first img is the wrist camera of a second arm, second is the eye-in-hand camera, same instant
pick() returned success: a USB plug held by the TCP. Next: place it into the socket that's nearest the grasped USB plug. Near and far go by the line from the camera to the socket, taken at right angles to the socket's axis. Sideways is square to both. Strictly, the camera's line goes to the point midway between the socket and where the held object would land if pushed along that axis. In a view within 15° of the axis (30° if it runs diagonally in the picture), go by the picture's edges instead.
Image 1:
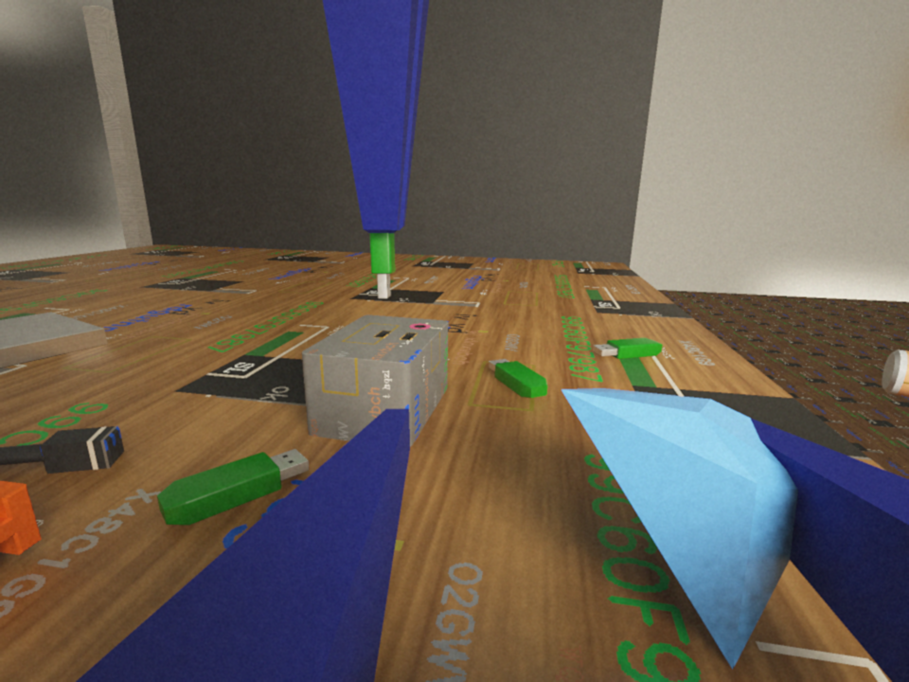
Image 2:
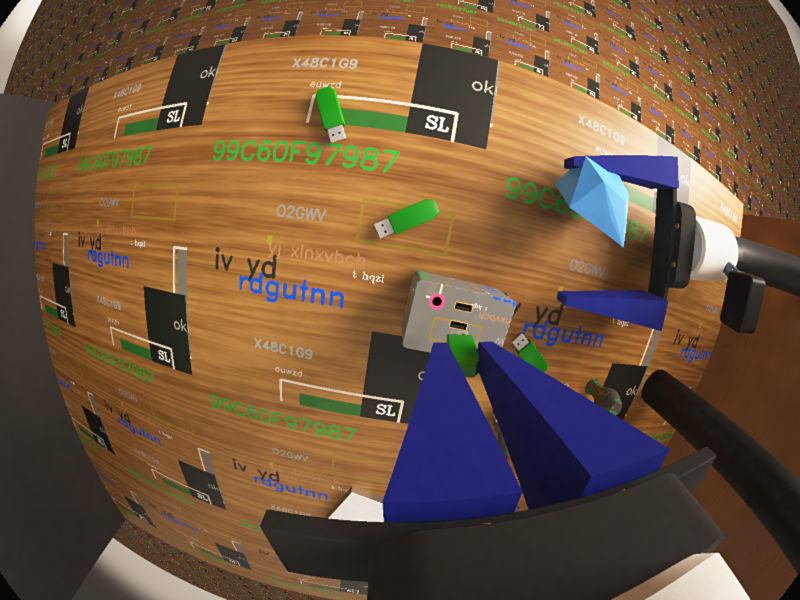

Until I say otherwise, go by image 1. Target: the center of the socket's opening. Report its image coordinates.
(382, 334)
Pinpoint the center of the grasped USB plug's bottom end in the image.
(384, 297)
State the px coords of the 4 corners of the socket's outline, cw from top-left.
(373, 337), (382, 330), (391, 331), (383, 337)
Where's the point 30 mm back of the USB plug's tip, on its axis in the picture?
(382, 235)
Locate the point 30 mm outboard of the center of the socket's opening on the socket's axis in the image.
(381, 274)
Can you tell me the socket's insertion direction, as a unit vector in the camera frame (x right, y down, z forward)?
[-0.02, 0.96, 0.29]
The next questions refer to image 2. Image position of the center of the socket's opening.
(458, 325)
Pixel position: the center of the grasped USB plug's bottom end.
(458, 333)
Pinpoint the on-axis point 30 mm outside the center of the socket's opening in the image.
(467, 341)
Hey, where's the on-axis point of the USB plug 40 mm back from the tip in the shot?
(463, 362)
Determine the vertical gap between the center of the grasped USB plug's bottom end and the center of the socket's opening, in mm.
18.2 mm
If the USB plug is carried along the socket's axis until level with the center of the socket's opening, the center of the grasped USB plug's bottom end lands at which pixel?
(453, 324)
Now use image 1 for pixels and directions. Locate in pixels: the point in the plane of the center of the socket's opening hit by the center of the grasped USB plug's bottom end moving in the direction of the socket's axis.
(385, 332)
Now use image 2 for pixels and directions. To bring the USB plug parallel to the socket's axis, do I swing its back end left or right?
Right
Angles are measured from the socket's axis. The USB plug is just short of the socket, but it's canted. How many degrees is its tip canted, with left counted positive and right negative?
-6°
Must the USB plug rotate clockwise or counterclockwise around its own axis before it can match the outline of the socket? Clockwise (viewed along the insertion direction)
Clockwise
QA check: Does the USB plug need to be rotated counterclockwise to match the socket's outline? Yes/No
No
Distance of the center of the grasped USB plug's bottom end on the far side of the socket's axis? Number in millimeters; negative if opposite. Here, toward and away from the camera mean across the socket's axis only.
-2.4
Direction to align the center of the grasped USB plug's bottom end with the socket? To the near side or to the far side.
Far side
